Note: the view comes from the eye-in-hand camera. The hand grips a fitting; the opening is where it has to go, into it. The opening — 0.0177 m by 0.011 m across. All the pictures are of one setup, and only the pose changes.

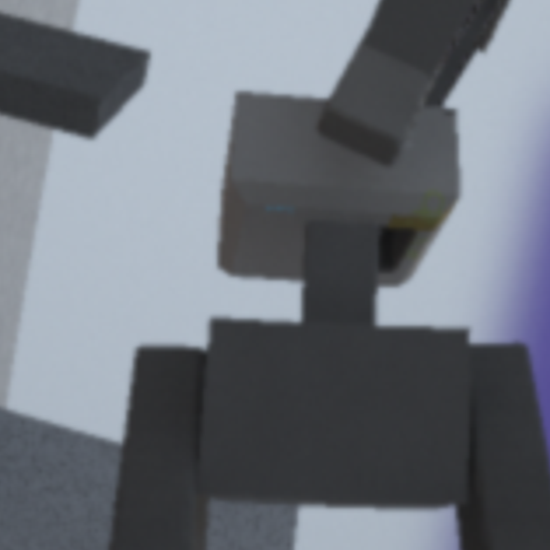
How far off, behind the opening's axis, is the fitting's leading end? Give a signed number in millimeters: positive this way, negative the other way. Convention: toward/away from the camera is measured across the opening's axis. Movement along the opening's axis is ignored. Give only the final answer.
-19.4
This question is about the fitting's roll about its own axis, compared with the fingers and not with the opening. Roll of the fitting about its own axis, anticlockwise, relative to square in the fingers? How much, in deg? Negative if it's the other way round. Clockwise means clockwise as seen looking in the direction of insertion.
0.3
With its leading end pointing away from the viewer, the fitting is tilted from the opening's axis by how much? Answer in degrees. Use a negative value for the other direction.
-7.4
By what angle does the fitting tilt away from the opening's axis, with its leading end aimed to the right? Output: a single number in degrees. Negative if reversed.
1.9
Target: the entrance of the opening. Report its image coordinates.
(369, 250)

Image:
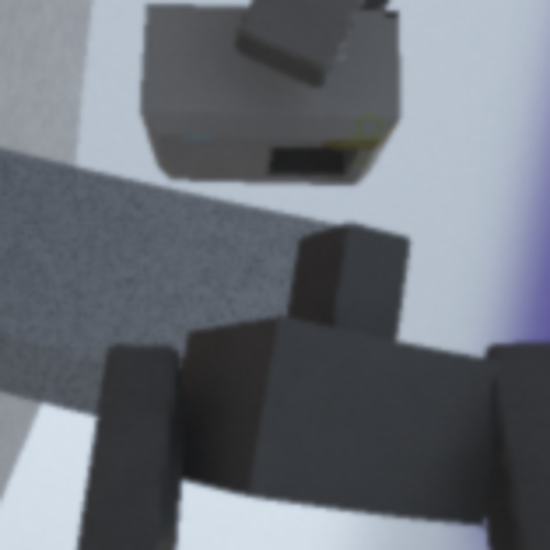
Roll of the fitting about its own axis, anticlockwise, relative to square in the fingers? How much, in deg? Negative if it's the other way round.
-23.5
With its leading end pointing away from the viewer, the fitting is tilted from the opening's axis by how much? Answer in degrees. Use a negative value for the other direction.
4.3
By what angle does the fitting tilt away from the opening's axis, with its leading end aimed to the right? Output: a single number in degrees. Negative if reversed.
8.3
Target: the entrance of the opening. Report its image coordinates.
(309, 162)

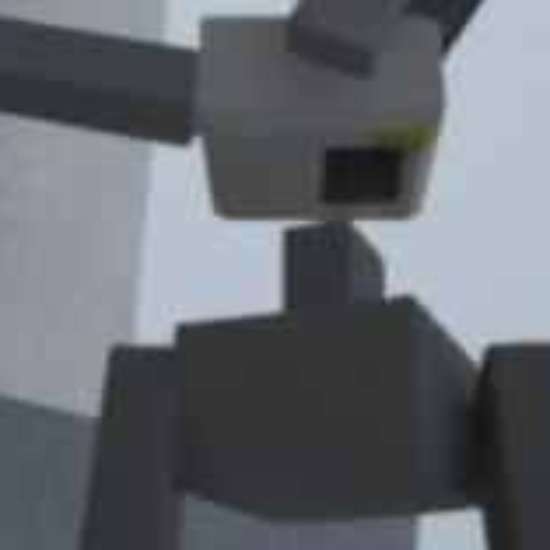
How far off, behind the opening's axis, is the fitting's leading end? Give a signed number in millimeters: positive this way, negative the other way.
-1.1
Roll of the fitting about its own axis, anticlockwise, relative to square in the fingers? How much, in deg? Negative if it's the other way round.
21.5
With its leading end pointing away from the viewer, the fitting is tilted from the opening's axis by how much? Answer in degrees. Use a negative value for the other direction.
0.0
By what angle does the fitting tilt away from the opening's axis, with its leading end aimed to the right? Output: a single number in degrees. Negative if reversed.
0.0
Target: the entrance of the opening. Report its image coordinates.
(361, 177)

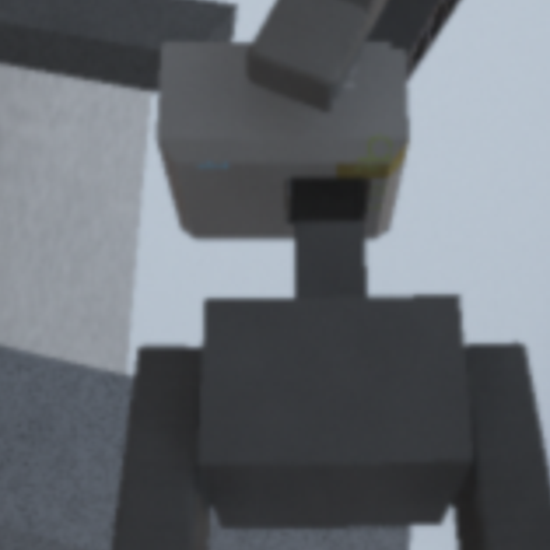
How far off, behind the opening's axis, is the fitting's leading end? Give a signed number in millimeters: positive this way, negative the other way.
0.0
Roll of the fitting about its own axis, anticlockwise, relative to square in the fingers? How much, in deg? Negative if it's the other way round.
0.9
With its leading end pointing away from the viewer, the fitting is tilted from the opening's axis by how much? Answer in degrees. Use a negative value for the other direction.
8.0
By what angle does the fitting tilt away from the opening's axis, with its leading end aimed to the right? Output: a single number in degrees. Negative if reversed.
-0.4
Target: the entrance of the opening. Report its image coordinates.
(326, 202)

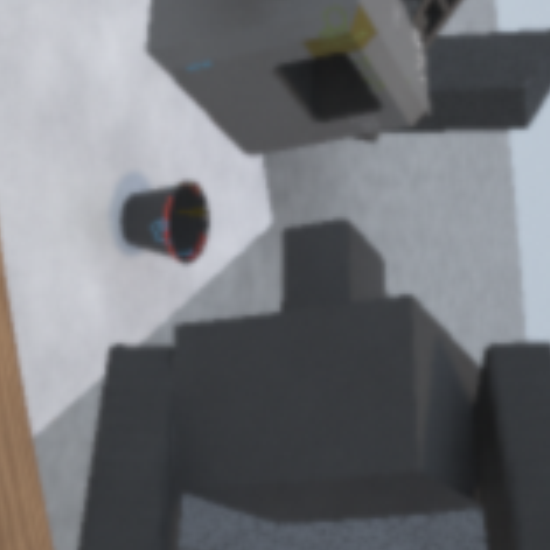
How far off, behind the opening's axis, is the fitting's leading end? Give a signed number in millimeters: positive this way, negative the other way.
-0.3
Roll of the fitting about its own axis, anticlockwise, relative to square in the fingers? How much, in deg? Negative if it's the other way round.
22.1
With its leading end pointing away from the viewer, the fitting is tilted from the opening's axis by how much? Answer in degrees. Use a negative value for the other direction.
0.0
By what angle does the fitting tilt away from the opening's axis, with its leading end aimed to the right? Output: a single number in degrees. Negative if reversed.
0.0
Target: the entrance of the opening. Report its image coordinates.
(329, 89)

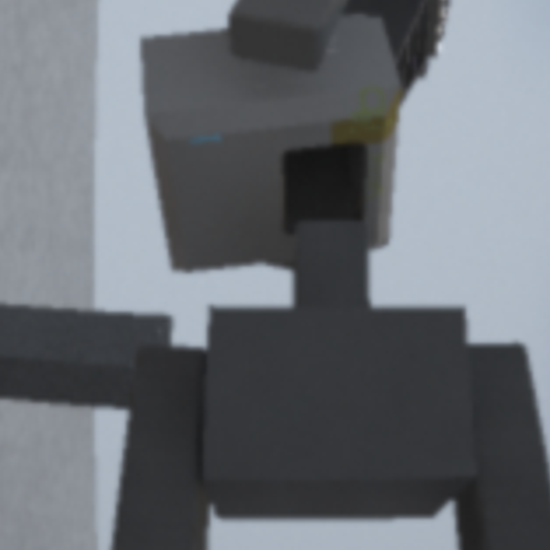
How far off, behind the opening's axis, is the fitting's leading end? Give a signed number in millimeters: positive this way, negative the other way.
5.9
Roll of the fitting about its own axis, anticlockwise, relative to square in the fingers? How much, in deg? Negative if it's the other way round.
-1.4
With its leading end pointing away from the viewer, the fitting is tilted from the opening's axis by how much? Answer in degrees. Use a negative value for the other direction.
-12.8
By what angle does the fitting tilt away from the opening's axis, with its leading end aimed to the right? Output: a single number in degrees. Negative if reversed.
9.7
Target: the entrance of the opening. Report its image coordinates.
(323, 190)
